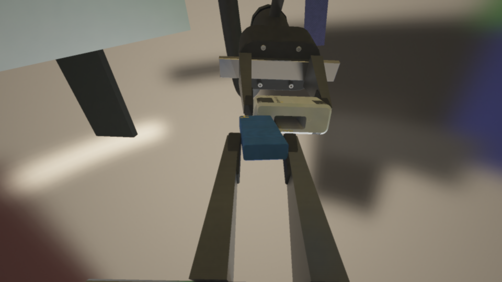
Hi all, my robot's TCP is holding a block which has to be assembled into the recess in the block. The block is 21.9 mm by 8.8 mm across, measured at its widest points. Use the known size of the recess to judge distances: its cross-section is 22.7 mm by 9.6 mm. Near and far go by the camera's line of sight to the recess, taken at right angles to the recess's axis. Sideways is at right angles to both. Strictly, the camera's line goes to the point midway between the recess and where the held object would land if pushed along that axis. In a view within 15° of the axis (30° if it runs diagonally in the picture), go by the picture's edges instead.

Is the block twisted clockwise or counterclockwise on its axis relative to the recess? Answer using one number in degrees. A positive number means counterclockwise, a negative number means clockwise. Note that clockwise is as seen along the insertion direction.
2
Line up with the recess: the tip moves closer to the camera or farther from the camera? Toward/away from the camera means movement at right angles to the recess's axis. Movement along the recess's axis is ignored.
Farther
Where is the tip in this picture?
(255,121)
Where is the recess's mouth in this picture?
(289,122)
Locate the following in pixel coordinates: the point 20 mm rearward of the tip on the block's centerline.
(258,132)
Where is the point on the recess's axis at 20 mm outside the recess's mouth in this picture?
(296,132)
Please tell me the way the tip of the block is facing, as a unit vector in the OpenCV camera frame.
[-0.08, -0.40, 0.91]
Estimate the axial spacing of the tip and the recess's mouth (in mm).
3.0
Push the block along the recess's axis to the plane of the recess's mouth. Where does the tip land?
(254,120)
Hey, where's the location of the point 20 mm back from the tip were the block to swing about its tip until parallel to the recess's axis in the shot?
(256,131)
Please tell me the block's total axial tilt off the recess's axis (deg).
4
